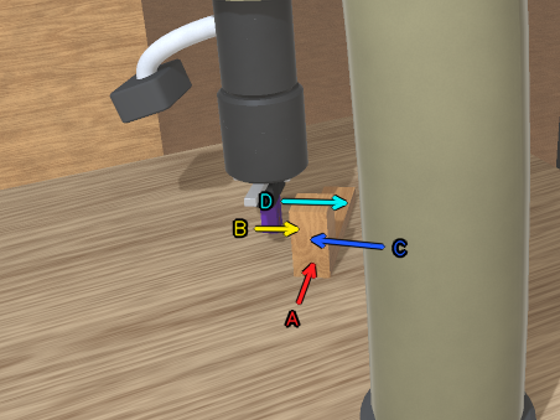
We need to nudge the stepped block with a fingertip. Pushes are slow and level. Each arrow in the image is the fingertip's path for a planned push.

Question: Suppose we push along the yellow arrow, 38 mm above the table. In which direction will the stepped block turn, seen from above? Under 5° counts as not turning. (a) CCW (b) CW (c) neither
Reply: a

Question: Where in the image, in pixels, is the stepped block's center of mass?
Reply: (321, 228)

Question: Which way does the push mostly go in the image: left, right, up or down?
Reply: right

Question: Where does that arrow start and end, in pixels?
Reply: From (256, 228) to (296, 229)
